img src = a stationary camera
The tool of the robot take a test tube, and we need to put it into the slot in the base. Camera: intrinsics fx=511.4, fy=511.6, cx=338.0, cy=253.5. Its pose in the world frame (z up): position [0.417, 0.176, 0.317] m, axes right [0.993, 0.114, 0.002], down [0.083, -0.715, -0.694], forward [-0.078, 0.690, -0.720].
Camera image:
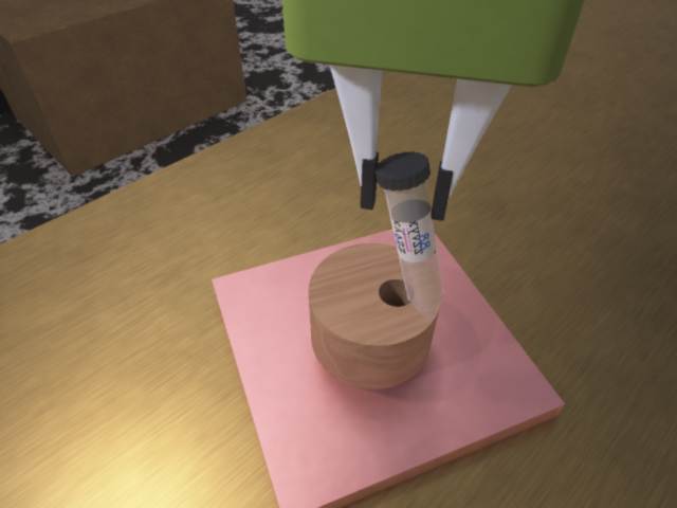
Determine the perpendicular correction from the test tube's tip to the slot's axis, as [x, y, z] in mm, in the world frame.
[-19.3, 25.6, 0.0]
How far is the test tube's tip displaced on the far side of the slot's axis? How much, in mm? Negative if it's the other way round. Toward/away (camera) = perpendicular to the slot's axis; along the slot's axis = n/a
-23.2
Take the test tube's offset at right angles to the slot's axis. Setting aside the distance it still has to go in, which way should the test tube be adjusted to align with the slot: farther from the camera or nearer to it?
Farther
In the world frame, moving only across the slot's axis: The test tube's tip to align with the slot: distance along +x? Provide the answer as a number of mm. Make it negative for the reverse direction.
-19.3
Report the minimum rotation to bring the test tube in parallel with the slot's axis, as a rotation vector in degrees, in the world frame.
[7, 15, 0]
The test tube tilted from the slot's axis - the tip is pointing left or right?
Right
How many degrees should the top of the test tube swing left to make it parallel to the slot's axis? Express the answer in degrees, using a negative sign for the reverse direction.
-15.4
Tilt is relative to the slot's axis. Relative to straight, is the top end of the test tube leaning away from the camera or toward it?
It leans 5.8 degrees away from the camera.
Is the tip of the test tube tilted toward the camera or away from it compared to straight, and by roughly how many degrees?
Toward the camera, 5.8°
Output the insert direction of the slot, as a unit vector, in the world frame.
[0.00, 0.00, -1.00]
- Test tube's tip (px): (429, 317)
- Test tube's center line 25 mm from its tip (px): (423, 285)
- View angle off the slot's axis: 40.1°
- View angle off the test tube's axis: 45.3°
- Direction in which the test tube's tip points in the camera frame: [0.23, 0.78, 0.58]
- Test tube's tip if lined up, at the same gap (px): (398, 281)
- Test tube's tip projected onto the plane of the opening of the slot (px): (427, 328)
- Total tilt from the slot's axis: 16.5°
